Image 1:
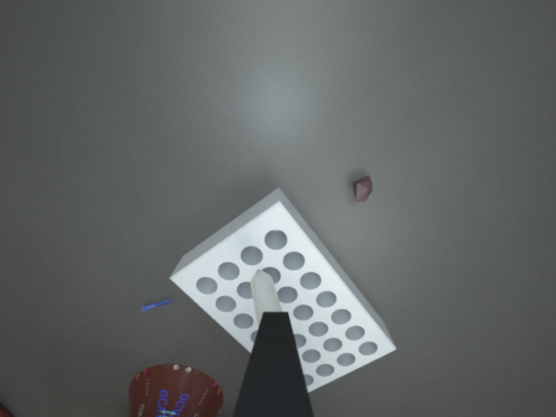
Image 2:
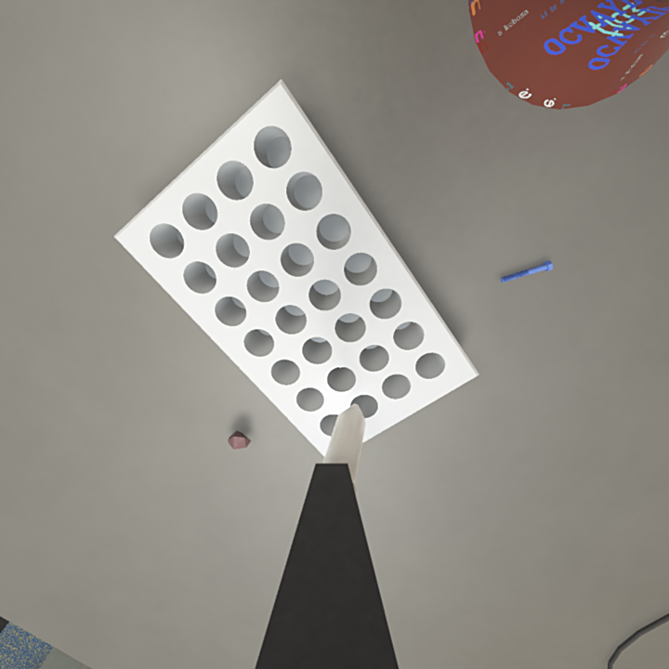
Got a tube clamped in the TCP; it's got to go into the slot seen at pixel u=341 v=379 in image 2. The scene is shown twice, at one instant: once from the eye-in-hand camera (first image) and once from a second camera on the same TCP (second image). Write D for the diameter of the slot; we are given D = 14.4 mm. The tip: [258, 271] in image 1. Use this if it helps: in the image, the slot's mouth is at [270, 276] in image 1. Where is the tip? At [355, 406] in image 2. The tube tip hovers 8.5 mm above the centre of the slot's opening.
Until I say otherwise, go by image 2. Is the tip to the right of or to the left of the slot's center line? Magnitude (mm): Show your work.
Tip at [355, 406], slot at [341, 379]
Gap along the axis ≈ 8.5 mm
Pushed straight in, it lands at [354, 396]
Its miss has a component of 12.1 px to the right
Scale that way ≈ 2.03 px/mm
Offset = 12.1 / 2.03 = 6.0 mm
=> 6.0 mm right

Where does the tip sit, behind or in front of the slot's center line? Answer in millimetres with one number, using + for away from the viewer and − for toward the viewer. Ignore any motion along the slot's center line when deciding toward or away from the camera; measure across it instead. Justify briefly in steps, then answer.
Image 2: tip at [355, 406], slot at [341, 379]
Image 1: tip at [258, 271], slot at [270, 276]
Let g be the gap along the axis, d the offset away from image 2's camera, and s the offset to the right in image 2
s ≈ 6.0 mm
In image 2 it looks 12.9 mm out along the axis: 0.5 g + 0.86 d - 0.03 s = 12.9
In image 1 it looks -2.6 mm out along the axis: 0.59 g - 0.8 d + 0.09 s = -2.6
Solving: g = 8.6 mm, d = 10.2 mm
=> 10.2
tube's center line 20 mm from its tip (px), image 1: [263, 291]
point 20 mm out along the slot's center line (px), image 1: [269, 296]
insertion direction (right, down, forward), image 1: [0.00, -0.37, 0.93]
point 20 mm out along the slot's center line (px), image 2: [342, 403]
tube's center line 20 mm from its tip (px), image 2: [348, 434]
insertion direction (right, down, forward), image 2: [0.00, -0.37, 0.93]
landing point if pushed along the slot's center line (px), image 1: [259, 263]

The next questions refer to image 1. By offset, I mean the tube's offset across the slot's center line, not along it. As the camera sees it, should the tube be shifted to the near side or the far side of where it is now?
the far side

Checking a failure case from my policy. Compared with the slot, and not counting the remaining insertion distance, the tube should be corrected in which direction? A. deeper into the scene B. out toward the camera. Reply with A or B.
A
